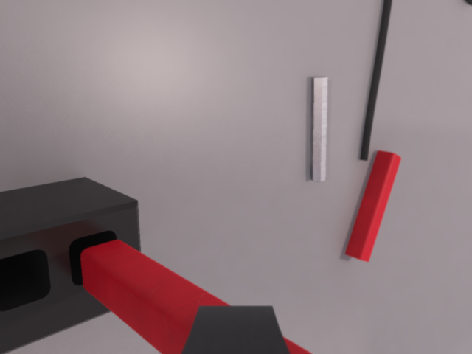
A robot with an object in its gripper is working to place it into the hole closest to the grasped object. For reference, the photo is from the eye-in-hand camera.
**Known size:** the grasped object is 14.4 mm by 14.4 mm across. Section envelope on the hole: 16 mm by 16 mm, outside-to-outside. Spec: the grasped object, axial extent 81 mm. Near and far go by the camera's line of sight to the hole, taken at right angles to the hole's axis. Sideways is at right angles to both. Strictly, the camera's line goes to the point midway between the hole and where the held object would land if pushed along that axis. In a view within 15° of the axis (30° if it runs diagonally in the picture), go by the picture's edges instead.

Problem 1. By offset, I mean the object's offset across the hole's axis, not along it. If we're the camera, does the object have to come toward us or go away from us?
toward us
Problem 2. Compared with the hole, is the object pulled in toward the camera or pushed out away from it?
Pushed out
